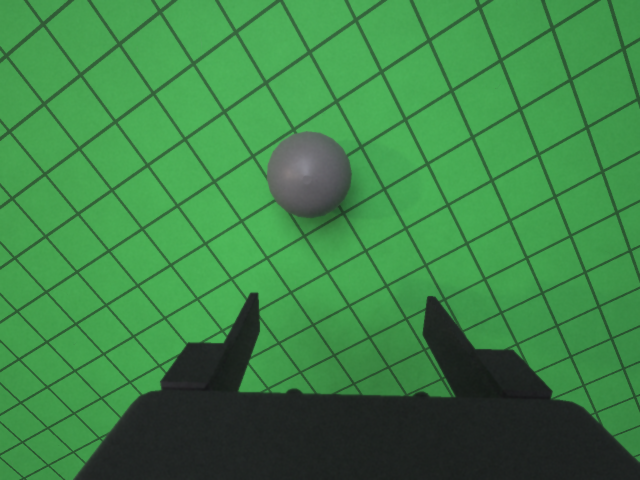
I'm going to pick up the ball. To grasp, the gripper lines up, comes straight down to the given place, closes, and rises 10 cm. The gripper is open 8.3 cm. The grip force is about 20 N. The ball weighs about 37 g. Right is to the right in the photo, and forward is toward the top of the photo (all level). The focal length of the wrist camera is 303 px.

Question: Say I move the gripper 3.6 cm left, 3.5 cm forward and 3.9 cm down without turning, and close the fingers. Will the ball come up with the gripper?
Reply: No

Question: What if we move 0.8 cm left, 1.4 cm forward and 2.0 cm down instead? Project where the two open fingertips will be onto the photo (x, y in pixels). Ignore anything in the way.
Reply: (250, 270) and (399, 273)

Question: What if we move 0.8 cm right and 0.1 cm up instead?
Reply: (275, 312) and (440, 316)

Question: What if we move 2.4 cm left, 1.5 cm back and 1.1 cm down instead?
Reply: (221, 325) and (371, 328)
